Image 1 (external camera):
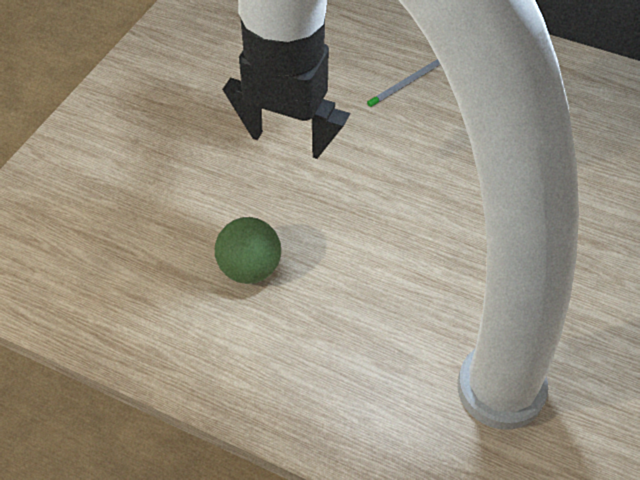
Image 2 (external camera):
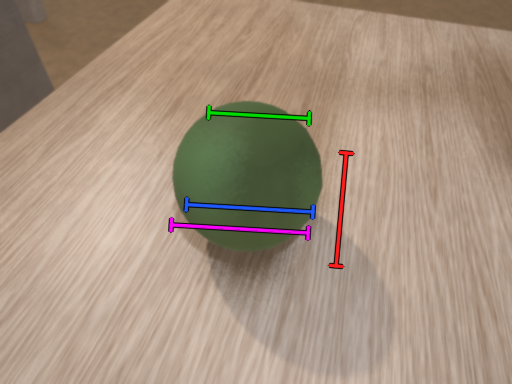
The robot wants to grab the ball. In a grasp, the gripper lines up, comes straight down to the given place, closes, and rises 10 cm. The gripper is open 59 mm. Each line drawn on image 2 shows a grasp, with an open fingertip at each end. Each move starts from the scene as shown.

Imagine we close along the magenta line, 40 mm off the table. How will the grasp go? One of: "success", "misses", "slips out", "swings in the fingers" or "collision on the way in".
slips out

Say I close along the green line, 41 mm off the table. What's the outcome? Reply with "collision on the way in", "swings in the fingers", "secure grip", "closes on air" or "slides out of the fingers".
closes on air
